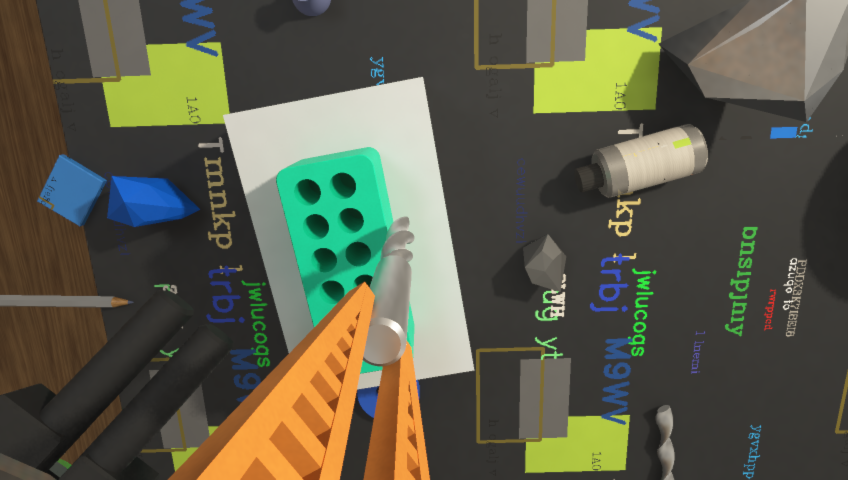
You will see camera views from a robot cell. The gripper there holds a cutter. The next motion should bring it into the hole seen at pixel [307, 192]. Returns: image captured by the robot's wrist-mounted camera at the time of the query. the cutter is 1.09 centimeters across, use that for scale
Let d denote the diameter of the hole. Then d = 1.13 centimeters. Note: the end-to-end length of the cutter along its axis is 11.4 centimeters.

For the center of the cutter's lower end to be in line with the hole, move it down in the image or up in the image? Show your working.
Leading end at [402, 228], hole at [307, 192]
Gap along the axis ≈ 7.5 mm
Pushed straight in, it lands at [402, 224]
Its miss has a component of 31.8 px down in the image
Scale that way ≈ 2.3 px/mm
Offset = 31.8 / 2.3 = 13.8 mm
Final answer: up
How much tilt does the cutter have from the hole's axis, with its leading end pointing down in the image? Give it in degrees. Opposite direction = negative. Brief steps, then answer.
Leading end at [402, 228]
50 mm back along its center line: [395, 260]
If it were straight, that would be at [396, 266]
The difference has a component of 5.6 px up in the image
At about 2.94 px/mm, that's 5.6 / 2.94 = 1.9 mm
Its tail end leans asin(1.9 / 50) = 2° that way, so its leading end points down in the image
Final answer: +2
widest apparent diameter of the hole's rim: 27 px
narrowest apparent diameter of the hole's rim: 26 px
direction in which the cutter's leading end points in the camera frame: [0.00, -0.23, 0.97]
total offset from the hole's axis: 42.5 mm
